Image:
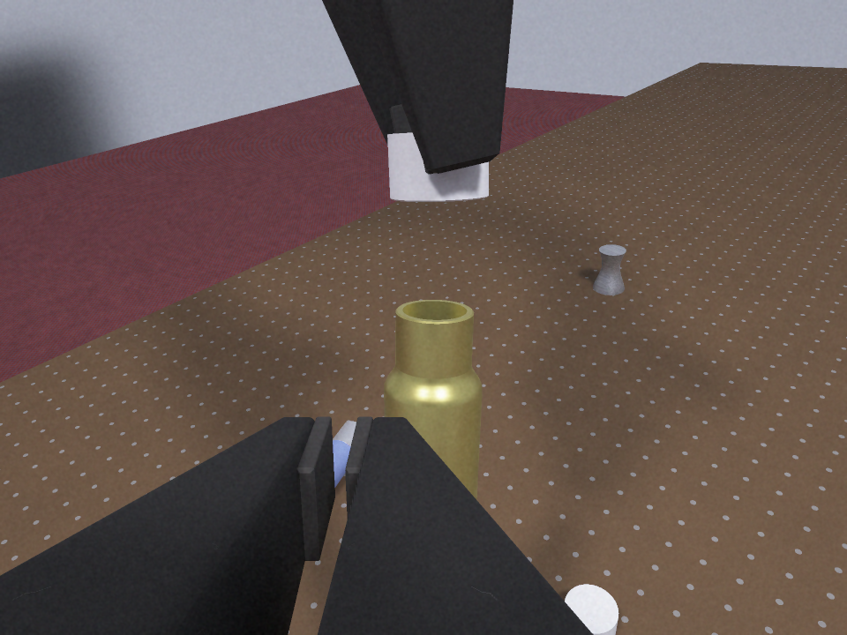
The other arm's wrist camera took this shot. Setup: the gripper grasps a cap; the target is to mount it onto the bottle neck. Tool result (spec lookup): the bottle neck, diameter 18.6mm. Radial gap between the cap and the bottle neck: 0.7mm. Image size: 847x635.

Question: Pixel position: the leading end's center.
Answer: (439, 197)

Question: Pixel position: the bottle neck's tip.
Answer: (434, 310)

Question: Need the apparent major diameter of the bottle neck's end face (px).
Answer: 78 px

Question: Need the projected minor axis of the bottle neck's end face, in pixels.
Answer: 23 px

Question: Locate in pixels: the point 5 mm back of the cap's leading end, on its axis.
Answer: (438, 175)

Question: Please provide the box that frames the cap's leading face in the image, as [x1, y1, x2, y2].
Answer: [390, 193, 488, 202]

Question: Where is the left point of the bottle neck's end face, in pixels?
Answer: (395, 309)

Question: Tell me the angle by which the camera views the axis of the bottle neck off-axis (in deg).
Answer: 73 deg

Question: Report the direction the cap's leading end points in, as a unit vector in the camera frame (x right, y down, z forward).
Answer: [0.03, 0.96, 0.28]

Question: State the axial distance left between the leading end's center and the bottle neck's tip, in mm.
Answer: 25.7 mm

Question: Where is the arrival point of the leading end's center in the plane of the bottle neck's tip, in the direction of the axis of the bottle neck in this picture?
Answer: (437, 304)

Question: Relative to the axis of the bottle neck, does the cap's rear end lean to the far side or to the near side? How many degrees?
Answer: far side, 2 deg

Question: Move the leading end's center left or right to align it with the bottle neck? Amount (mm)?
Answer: left, 0.5 mm

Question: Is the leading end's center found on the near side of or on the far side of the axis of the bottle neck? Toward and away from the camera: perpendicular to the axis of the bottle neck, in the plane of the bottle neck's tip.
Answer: far side

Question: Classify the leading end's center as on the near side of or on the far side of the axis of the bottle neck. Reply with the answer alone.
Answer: far side

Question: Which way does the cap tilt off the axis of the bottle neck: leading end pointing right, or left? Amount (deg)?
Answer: right, 3 deg

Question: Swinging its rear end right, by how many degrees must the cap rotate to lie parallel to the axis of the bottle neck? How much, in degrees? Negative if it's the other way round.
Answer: 3
